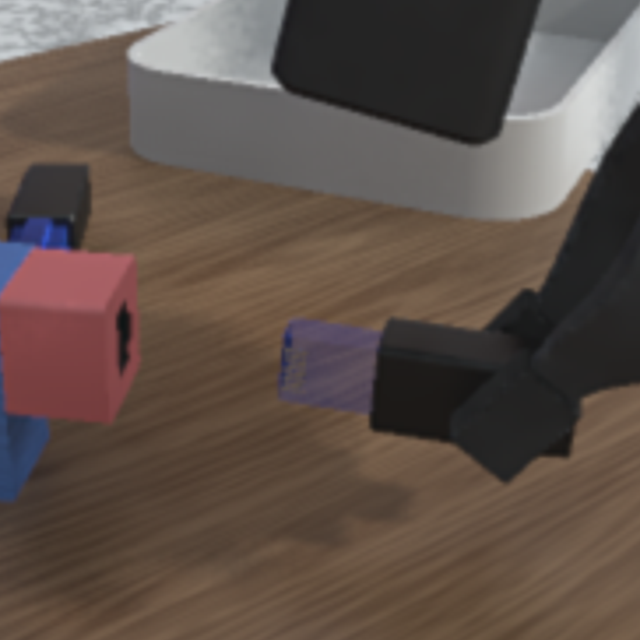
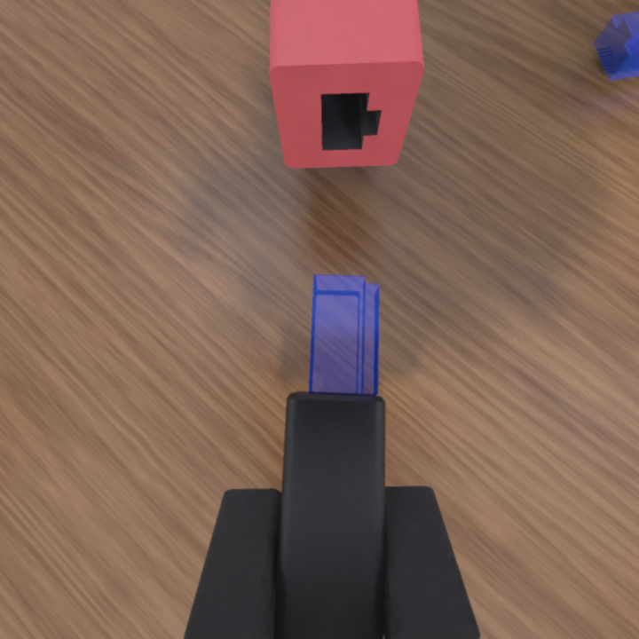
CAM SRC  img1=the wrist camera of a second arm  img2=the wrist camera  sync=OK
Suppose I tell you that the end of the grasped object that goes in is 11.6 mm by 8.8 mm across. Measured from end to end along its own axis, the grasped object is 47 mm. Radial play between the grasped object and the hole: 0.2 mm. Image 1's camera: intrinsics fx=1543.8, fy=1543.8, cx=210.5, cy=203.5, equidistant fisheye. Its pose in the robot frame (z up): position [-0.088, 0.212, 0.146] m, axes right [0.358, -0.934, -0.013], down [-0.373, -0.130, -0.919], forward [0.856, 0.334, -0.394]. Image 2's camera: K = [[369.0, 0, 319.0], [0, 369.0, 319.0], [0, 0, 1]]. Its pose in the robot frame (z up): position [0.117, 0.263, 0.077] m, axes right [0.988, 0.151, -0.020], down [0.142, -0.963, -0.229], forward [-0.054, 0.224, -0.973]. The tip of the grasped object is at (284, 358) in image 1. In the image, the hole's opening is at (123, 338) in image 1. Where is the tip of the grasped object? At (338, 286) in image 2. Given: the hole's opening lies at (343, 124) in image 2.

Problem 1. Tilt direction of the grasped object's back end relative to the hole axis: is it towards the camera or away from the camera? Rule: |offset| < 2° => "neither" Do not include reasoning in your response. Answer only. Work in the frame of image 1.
neither
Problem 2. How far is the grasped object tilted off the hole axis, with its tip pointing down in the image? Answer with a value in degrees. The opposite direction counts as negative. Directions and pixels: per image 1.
-5
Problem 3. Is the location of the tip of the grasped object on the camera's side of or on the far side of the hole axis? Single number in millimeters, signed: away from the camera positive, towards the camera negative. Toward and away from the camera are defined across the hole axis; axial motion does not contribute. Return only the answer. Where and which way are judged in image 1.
-1.3
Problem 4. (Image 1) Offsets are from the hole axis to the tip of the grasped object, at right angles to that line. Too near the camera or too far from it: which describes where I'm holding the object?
Too near the camera.
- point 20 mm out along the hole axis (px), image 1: (244, 348)
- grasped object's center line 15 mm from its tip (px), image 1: (378, 373)
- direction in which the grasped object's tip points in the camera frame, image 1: [-0.97, -0.14, 0.21]
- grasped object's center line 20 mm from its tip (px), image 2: (333, 431)
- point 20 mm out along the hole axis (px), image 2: (348, 241)
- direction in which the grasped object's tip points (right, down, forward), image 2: [0.04, -0.98, 0.17]
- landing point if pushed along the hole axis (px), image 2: (333, 125)
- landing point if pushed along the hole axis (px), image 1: (120, 344)
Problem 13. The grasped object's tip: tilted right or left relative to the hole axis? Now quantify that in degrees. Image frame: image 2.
4° right
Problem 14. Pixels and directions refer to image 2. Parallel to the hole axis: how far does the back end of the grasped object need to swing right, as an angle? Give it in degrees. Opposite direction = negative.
4
